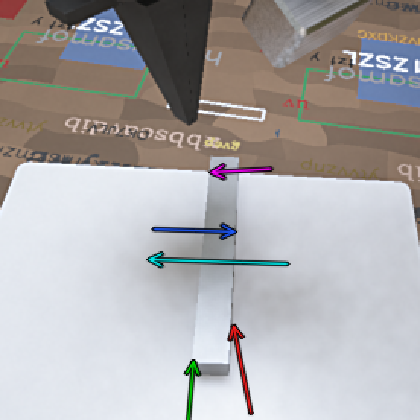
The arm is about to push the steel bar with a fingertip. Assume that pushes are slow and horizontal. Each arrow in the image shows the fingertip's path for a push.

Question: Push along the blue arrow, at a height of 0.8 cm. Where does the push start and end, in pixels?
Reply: From (153, 229) to (234, 231)

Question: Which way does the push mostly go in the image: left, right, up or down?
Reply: right

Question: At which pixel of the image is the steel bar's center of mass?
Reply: (219, 255)

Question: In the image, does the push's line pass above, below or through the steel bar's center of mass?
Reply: Above it

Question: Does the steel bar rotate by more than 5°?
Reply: Yes.
